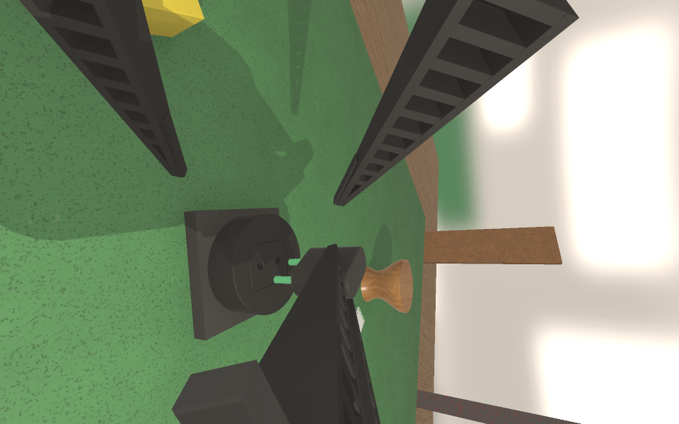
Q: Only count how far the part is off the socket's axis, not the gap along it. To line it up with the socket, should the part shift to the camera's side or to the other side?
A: the other side
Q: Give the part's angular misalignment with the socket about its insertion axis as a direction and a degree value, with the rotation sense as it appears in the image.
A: anticlockwise 23 deg
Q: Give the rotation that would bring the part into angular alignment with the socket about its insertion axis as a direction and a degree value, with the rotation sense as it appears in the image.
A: clockwise 23 deg
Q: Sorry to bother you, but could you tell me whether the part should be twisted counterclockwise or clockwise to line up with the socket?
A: Clockwise
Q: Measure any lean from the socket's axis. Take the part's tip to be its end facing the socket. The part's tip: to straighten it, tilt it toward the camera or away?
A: Away, by 4°.
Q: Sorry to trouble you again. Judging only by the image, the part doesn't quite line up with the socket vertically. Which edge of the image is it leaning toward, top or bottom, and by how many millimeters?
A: Bottom, 4.7 mm
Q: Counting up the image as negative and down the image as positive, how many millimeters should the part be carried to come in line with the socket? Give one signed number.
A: -4.7 mm
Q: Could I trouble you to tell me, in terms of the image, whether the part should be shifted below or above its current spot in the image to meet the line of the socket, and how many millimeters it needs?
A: Above, 4.7 mm
